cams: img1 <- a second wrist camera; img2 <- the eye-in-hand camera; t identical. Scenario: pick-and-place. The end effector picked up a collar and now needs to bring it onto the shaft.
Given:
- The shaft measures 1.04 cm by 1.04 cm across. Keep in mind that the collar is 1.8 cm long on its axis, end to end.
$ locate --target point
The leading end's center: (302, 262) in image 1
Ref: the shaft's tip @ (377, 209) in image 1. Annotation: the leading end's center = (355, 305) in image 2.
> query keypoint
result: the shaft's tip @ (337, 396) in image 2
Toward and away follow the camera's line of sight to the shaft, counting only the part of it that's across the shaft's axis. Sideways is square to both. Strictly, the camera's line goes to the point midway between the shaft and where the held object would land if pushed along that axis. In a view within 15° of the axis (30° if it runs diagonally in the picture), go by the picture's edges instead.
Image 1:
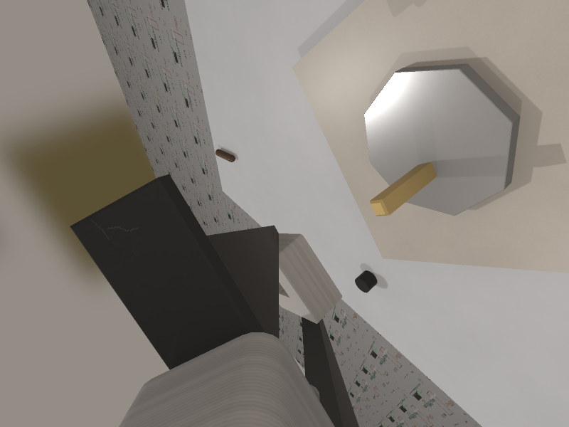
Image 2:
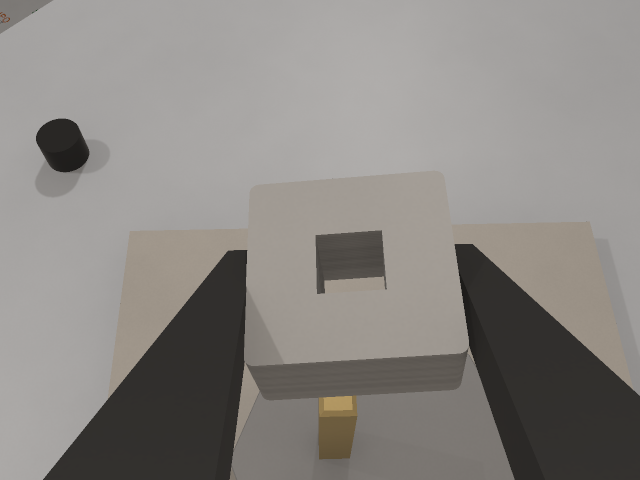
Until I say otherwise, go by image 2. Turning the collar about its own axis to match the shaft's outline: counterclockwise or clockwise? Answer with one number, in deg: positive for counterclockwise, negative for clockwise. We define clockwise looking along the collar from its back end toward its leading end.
0
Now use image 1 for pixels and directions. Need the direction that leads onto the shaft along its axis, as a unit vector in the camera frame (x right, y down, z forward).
[0.75, -0.49, 0.45]
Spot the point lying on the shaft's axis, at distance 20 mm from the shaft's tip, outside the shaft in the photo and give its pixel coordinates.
(355, 226)
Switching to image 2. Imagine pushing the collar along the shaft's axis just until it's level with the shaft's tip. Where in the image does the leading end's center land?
(345, 396)
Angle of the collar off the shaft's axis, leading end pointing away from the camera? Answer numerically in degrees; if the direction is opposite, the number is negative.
-1
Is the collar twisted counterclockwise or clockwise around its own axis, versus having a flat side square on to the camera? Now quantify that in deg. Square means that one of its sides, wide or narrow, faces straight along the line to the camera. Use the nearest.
clockwise, 4 deg
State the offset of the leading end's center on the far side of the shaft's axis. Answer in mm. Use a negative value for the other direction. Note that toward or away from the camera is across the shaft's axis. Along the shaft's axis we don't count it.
0
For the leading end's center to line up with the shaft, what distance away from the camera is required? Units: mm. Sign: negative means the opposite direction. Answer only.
0
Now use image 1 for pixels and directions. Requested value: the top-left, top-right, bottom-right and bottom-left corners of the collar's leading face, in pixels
(267, 232), (302, 233), (344, 297), (303, 285)
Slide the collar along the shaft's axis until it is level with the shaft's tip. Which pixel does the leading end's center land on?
(376, 206)
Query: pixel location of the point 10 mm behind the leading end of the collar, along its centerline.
(288, 275)
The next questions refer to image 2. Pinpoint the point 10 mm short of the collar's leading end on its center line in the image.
(352, 281)
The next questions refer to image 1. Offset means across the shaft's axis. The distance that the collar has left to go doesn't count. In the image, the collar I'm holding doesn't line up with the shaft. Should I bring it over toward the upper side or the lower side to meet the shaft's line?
lower
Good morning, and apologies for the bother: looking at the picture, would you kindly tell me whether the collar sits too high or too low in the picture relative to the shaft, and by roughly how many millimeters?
Too high, by 2 mm
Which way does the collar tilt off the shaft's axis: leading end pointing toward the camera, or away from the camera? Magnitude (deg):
toward, 4 deg
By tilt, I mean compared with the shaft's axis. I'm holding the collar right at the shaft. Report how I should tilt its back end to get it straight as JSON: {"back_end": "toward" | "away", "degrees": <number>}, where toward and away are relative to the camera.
{"back_end": "toward", "degrees": 4}
